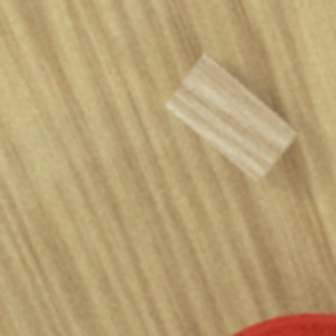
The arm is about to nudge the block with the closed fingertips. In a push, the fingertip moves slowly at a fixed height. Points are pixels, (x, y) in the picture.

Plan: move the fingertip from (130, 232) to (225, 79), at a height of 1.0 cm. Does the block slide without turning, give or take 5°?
No

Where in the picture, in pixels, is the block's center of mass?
(234, 119)

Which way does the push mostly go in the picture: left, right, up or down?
up
